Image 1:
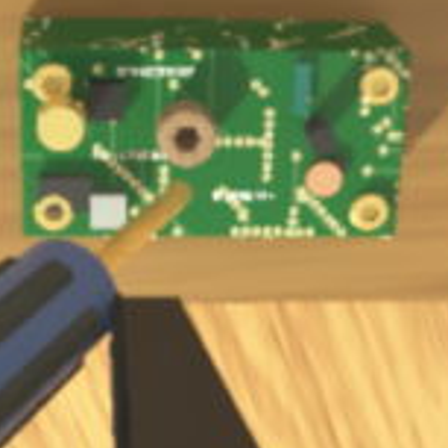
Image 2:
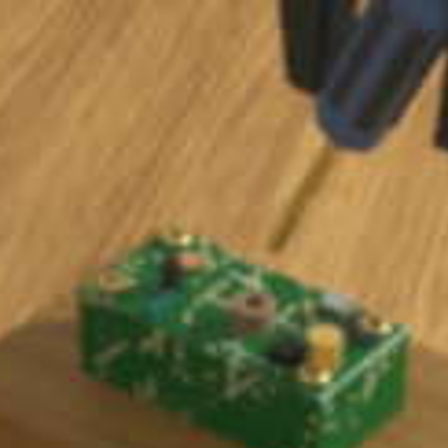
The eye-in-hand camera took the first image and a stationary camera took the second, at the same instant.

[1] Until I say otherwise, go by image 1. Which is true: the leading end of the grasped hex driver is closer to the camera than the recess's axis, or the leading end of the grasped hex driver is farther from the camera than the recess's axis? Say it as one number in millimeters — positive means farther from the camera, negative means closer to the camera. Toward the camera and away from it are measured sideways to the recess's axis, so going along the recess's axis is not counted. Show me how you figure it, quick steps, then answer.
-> Image 1: tip at (181, 191), recess at (187, 138)
Image 2: tip at (273, 247), recess at (252, 301)
Let g be the gap along the axis, d the offset away from image 1's camera, and s the offset to the right in image 1
s ≈ -2.8 mm
In image 1 it looks 7.8 mm out along the axis: 0.33 g + 0.94 d + 0.02 s = 7.8
In image 2 it looks 11.2 mm out along the axis: 0.82 g + 0.52 d + 0.22 s = 11.2
Solving: g = 11.7 mm, d = 4.2 mm
So: +4.2
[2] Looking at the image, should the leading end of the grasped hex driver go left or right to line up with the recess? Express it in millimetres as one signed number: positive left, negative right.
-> -2.8
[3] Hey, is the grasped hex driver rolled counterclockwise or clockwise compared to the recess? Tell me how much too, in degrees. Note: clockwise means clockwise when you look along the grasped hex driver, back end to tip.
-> Hard to tell from this view: somewhere between 6 degrees clockwise and 24 degrees counterclockwise. A closer look or another angle would help.
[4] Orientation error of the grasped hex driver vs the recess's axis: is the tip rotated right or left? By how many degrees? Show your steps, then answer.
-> Tip at (181, 191)
50 mm back along its center line: (32, 323)
If it were straight, that would be at (212, 339)
The difference has a component of 174.2 px left
At about 8.04 px/mm, that's 174.2 / 8.04 = 21.7 mm
Its back end leans asin(21.7 / 50) = 26° that way, so its tip points right
So: Right, 26 degrees
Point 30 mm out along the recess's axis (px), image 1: (204, 206)
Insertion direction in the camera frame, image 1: [0.00, -0.46, 0.89]
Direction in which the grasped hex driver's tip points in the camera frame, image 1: [0.44, -0.42, 0.79]
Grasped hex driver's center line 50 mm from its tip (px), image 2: (367, 90)
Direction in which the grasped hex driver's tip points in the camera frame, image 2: [-0.40, 0.41, 0.82]
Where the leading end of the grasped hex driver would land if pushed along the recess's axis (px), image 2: (272, 294)
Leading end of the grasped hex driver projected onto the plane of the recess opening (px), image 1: (176, 166)
